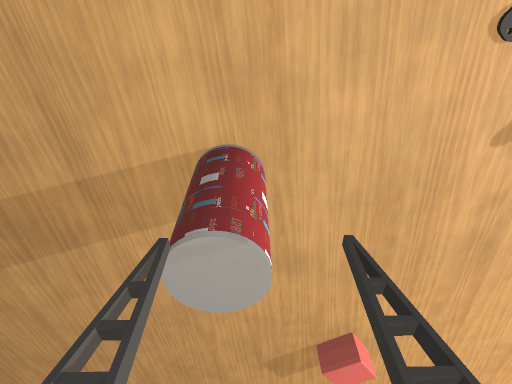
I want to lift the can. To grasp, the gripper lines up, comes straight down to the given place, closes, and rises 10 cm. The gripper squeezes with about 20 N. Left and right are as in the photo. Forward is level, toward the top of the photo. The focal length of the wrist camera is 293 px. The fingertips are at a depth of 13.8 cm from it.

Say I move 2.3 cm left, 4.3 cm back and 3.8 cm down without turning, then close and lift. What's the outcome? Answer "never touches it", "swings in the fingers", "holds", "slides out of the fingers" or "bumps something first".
holds
